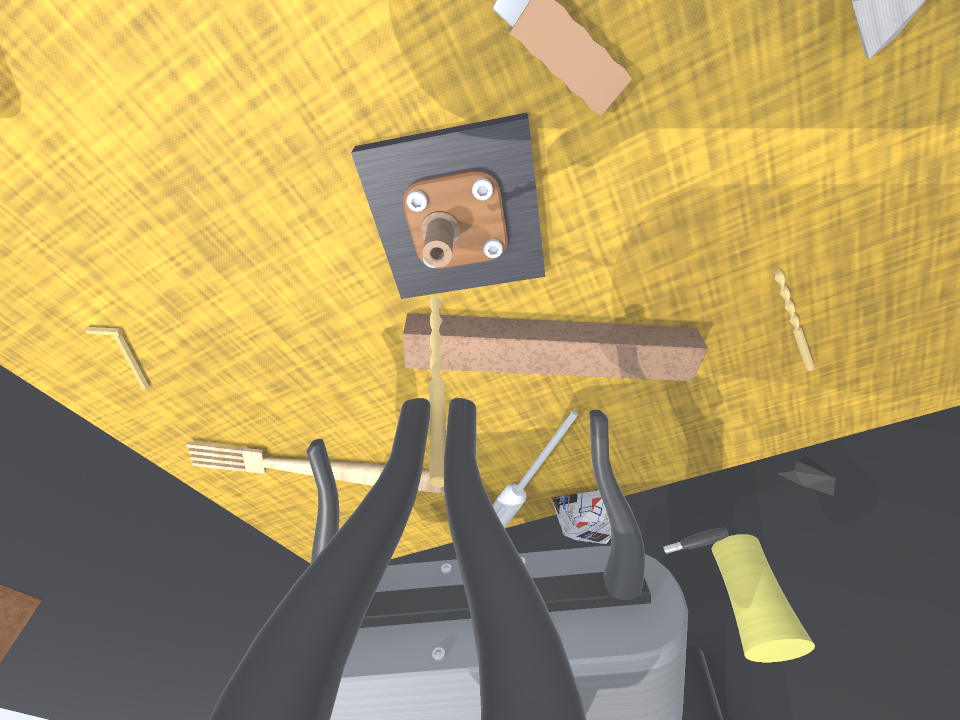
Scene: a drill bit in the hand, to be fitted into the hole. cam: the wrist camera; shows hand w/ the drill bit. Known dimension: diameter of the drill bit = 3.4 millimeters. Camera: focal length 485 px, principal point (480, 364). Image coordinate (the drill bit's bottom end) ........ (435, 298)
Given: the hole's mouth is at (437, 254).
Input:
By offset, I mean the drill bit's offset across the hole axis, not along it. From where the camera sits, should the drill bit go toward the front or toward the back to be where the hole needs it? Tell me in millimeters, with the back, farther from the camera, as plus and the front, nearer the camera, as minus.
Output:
-1.0 mm
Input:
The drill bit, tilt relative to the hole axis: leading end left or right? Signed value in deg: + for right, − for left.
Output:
-4
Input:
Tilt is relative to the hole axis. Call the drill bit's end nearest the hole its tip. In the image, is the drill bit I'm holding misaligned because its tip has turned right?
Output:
No
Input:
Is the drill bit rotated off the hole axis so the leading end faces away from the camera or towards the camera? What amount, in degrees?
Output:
0°
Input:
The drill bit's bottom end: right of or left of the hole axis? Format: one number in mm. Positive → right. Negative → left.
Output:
1.3
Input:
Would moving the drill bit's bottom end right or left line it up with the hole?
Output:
left
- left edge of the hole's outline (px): (430, 253)
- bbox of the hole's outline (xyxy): [430, 248, 444, 260]
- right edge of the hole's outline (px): (444, 255)
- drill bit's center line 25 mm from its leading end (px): (436, 356)
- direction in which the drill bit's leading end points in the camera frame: [-0.08, -0.67, 0.74]
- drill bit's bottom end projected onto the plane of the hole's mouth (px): (440, 257)
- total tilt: 4°
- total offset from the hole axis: 1.6 mm
